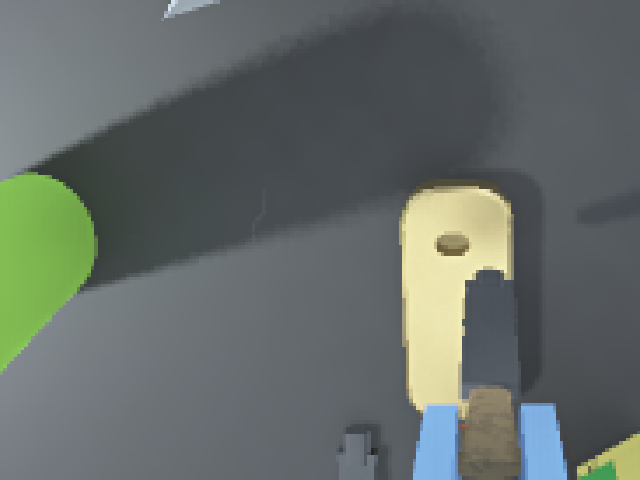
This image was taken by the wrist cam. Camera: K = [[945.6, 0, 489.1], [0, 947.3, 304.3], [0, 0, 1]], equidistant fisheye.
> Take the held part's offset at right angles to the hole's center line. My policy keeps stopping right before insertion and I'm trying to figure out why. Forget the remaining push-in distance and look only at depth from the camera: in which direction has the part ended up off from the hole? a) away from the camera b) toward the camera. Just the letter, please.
a
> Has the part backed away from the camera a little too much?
Yes
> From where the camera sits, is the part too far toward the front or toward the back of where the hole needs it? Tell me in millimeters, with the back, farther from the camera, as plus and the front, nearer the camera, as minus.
+1.8 mm
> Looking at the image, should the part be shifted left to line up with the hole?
Yes
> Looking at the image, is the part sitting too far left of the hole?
No
